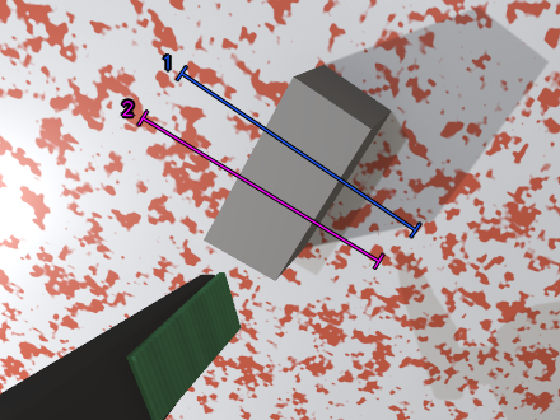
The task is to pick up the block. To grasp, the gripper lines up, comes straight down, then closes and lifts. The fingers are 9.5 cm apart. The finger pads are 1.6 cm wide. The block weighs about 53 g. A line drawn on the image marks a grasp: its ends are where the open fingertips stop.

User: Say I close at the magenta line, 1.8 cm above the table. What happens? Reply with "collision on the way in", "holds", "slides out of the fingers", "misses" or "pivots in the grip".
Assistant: holds
